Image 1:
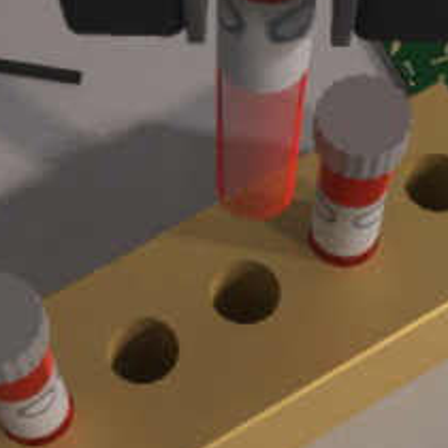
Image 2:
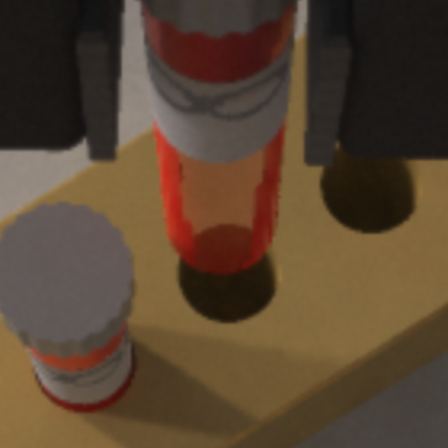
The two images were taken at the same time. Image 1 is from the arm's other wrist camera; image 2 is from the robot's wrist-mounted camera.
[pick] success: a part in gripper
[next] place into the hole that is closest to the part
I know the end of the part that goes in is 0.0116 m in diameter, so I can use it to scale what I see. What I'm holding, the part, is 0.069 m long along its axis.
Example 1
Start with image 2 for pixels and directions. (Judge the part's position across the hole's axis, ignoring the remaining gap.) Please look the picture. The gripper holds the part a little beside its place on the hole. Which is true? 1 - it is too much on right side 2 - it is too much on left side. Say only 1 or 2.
2
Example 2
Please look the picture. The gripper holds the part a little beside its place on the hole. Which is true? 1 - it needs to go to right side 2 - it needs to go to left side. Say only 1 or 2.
1
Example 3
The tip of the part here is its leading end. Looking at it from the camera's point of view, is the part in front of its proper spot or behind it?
front
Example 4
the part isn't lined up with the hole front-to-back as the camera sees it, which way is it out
forward, toward the camera
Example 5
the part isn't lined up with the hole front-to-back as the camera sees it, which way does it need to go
back, away from the camera
